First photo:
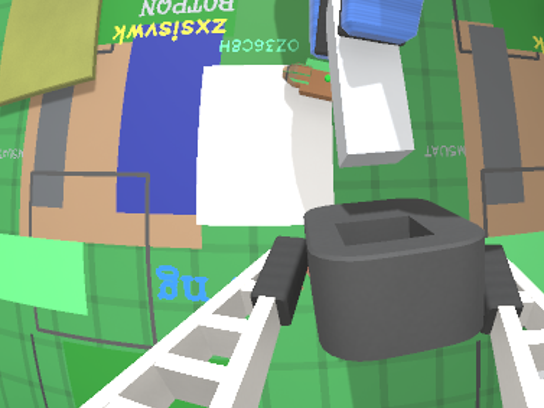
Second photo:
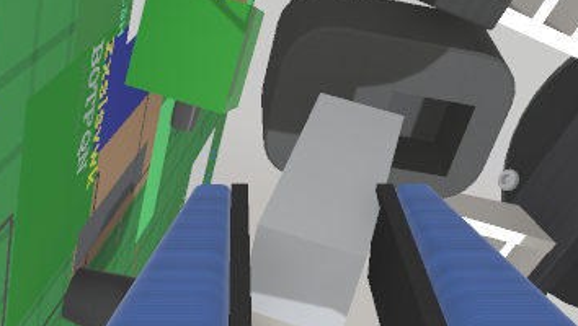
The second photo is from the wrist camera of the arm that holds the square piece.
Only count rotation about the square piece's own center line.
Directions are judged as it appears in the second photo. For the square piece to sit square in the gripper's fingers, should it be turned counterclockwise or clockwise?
counterclockwise
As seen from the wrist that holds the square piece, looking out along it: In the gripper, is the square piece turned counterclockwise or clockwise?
clockwise
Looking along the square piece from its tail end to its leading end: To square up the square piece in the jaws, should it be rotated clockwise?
no
